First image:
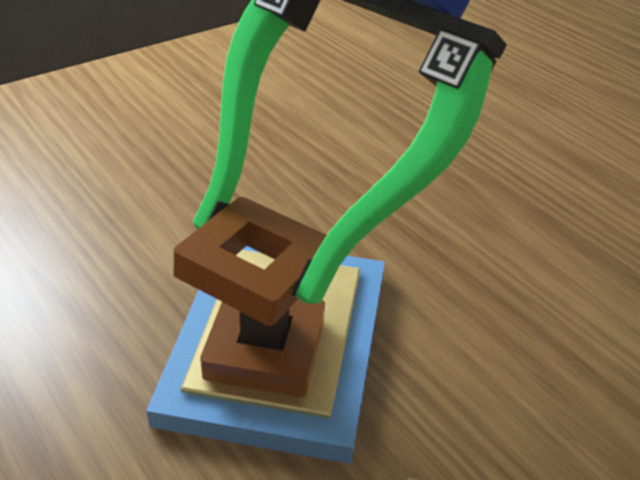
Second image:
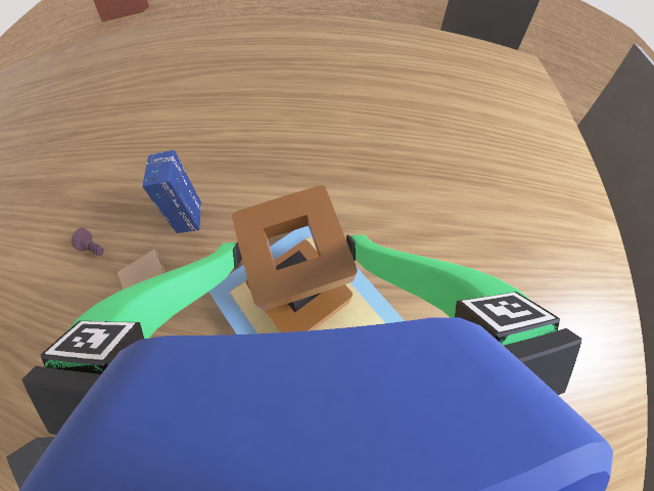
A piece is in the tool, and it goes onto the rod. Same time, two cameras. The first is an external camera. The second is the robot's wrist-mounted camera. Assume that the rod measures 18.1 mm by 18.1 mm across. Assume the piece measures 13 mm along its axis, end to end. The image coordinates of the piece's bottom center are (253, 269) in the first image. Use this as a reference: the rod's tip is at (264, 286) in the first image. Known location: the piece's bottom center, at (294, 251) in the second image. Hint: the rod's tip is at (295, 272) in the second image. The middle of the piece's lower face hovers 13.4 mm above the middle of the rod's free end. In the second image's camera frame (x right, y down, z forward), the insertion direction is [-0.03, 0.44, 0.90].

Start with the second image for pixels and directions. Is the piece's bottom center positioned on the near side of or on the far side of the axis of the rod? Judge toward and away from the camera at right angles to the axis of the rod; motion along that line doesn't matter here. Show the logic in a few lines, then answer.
The second image: bottom at (294, 251), rod at (295, 272)
The first image: bottom at (253, 269), rod at (264, 286)
Let g be the gap along the axis, d the offset away from the second image's camera, and s the offset to the right in the second image
s ≈ 0.9 mm
In the second image it looks 10.2 mm out along the axis: 0.36 g + 0.93 d - 0.01 s = 10.2
In the first image it looks 6.9 mm out along the axis: 0.71 g - 0.52 d + 0.47 s = 6.9
Solving: g = 13.4 mm, d = 5.8 mm
Final answer: Far side
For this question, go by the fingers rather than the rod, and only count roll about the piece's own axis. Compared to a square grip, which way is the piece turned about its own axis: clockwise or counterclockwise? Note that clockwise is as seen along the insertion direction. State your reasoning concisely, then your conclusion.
Across its bottom, its midline runs from (248, 266) to (339, 236)
Square in the fingers, that would run from (246, 255) to (342, 247)
So it's rolled about 14° counterclockwise
Final answer: Counterclockwise
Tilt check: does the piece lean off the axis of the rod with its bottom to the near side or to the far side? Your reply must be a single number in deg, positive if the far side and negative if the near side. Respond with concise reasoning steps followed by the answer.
Bottom at (294, 251)
10 mm back along its center line: (292, 244)
If it were straight, that would be at (292, 242)
The difference has a component of 1.8 px to the near side
At about 1.96 px/mm, that's 1.8 / 1.96 = 0.9 mm
Its top leans asin(0.9 / 10) = 5° that way, so its bottom points to the far side
Final answer: 5
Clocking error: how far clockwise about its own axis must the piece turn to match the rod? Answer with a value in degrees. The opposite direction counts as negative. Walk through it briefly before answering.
Across its bottom, its midline runs from (248, 266) to (339, 236)
Matched to the rod, that would run from (255, 280) to (331, 223)
So it's rolled about 20° clockwise
Final answer: -20
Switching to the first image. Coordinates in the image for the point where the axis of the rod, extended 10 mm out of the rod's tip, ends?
(264, 269)
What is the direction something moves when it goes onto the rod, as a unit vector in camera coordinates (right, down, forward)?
[-0.04, 0.75, 0.66]
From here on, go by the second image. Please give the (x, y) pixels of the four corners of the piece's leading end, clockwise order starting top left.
(237, 224), (324, 196), (356, 280), (261, 311)
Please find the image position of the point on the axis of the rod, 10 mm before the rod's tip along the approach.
(294, 265)
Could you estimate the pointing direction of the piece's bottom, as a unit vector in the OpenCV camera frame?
[0.00, 0.35, 0.94]
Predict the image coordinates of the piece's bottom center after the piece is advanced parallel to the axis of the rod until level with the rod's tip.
(295, 261)
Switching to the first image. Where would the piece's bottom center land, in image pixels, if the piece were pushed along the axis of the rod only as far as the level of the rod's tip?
(254, 292)
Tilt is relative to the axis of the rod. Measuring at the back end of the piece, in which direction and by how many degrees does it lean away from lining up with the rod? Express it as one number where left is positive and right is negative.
-5°
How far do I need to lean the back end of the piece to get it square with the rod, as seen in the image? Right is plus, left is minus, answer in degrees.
-5°
